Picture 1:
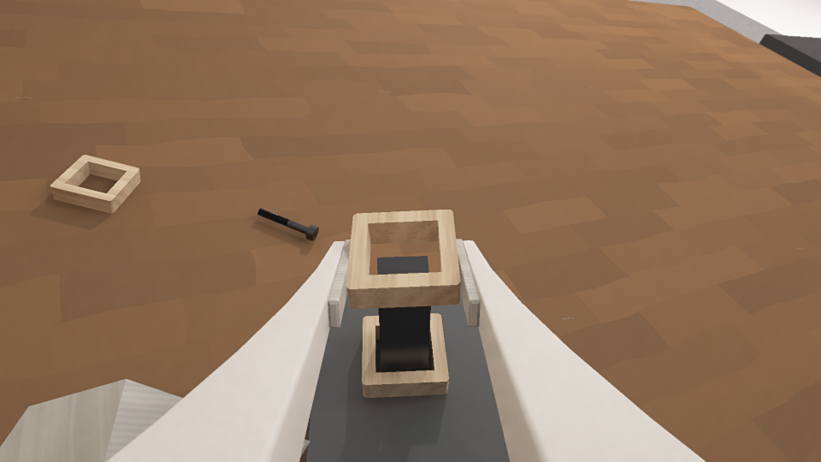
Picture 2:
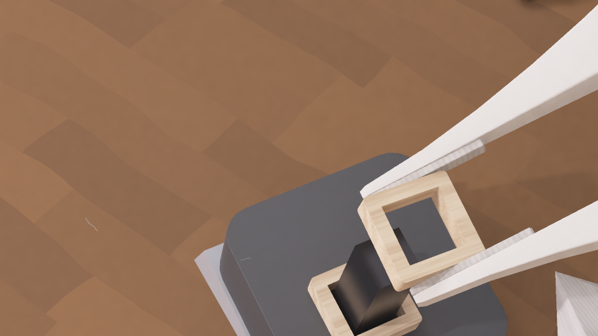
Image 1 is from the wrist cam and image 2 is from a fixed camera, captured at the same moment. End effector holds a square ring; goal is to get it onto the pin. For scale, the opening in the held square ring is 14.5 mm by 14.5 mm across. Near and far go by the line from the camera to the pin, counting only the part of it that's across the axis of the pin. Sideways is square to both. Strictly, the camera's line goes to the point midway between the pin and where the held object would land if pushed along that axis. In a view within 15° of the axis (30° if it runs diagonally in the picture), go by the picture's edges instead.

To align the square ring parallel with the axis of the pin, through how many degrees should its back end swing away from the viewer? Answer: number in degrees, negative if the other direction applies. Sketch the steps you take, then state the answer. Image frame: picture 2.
Leading end at (417, 235)
10 mm back along its center line: (429, 218)
If it were straight, that would be at (427, 216)
The difference has a component of 0.6 px toward the viewer
At about 4.1 px/mm, that's 0.6 / 4.1 = 0.1 mm
Its back end leans asin(0.1 / 10) = 1° that way, so its leading end points away from the viewer
Answer: 1

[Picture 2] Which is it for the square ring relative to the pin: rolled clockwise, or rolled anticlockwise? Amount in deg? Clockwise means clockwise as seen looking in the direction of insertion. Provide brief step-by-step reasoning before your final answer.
Across its leading end, its midline runs from (396, 194) to (437, 277)
Matched to the pin, that would run from (395, 194) to (439, 276)
So it's rolled about 2° clockwise
Answer: clockwise, 2°

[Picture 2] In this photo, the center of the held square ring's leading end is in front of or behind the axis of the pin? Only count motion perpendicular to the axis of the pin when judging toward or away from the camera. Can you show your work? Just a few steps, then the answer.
Picture 2: leading end at (417, 235), pin at (389, 257)
Picture 1: leading end at (404, 267), pin at (403, 274)
Let g be the gap along the axis, d the offset away from picture 2's camera, and s the offset to the right in picture 2
s ≈ 3.0 mm
In picture 2 it looks 7.4 mm out along the axis: 0.44 g + 0.9 d - 0.01 s = 7.4
In picture 1 it looks 1.5 mm out along the axis: 0.69 g - 0.58 d - 0.44 s = 1.5
Solving: g = 7.8 mm, d = 4.4 mm
Answer: behind

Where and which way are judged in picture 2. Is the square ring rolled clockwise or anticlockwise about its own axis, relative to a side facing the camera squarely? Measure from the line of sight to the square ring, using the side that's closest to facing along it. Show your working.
Across its leading end, its midline runs from (396, 194) to (437, 277)
Square to the camera, that would run from (379, 206) to (455, 263)
So it's rolled about 30° clockwise
Answer: clockwise

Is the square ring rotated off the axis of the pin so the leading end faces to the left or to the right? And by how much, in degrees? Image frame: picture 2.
left, 3°

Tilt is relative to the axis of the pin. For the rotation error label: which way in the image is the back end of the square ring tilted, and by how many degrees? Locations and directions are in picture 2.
Right, 3°
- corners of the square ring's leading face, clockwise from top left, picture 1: (356, 234), (452, 230), (460, 305), (349, 310)
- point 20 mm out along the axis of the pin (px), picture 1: (403, 204)
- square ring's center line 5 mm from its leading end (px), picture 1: (403, 250)
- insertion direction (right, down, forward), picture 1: [-0.01, 0.75, 0.66]
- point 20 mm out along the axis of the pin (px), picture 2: (408, 221)
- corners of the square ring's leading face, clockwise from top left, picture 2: (355, 208), (437, 180), (478, 261), (395, 293)
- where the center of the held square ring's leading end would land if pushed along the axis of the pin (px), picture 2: (409, 249)
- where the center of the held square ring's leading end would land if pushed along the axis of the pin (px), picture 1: (404, 293)

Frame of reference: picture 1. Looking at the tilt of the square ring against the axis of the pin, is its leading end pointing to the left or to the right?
right
